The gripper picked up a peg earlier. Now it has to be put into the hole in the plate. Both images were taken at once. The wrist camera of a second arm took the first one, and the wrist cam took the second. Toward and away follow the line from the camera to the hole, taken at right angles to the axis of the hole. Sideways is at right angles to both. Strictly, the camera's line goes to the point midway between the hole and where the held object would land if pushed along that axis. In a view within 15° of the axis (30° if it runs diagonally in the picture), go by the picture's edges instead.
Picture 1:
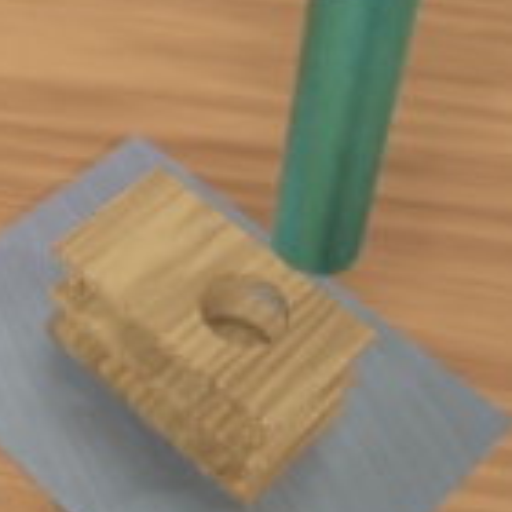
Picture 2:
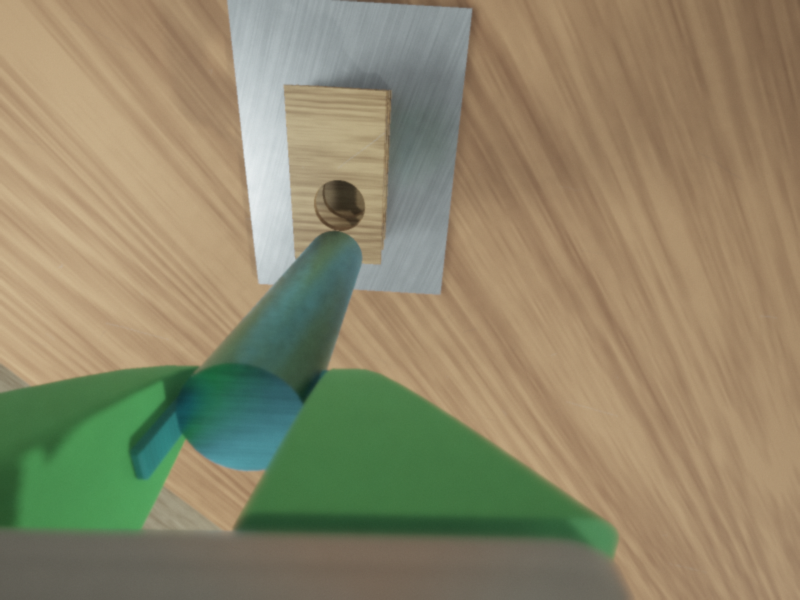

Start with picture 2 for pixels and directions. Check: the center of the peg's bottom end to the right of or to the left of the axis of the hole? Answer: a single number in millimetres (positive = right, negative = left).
9

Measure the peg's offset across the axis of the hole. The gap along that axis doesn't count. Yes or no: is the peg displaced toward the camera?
No

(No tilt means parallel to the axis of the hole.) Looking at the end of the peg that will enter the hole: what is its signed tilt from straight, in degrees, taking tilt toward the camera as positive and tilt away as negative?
-6°

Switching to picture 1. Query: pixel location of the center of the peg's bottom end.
[315, 241]

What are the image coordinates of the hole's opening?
[244, 308]

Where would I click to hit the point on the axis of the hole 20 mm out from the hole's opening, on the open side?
[257, 264]

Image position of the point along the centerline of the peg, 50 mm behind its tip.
[345, 86]

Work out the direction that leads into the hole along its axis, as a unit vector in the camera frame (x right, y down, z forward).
[-0.04, 0.65, 0.76]

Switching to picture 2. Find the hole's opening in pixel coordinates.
[339, 206]

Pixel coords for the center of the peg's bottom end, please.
[335, 257]

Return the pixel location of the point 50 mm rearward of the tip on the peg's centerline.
[308, 303]

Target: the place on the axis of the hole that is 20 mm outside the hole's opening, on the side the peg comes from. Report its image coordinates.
[332, 218]

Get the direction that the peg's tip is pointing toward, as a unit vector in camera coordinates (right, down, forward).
[0.01, -0.35, 0.94]

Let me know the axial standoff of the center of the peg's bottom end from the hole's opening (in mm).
37 mm

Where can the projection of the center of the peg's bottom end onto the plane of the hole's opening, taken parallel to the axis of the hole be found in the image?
[348, 229]

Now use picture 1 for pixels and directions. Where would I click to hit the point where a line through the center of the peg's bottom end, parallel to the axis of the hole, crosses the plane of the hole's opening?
[285, 325]

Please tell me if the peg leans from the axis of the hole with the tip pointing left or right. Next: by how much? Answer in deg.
right, 5 degrees

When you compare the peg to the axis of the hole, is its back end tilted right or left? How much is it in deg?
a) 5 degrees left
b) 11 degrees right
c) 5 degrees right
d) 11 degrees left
a
